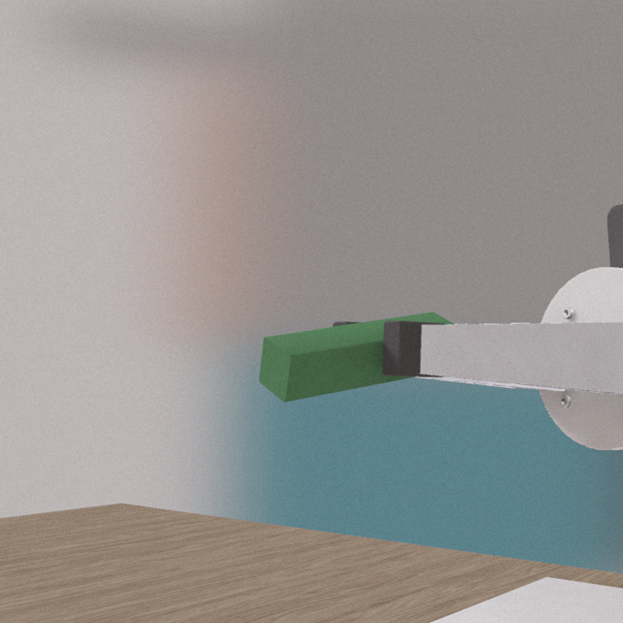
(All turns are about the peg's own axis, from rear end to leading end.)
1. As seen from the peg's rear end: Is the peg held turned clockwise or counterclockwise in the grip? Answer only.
Counterclockwise
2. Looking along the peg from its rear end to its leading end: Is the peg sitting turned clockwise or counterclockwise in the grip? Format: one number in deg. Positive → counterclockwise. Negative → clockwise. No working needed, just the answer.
+23.1
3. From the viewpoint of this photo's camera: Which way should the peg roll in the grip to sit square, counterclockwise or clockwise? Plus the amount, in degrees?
23.1 degrees counterclockwise
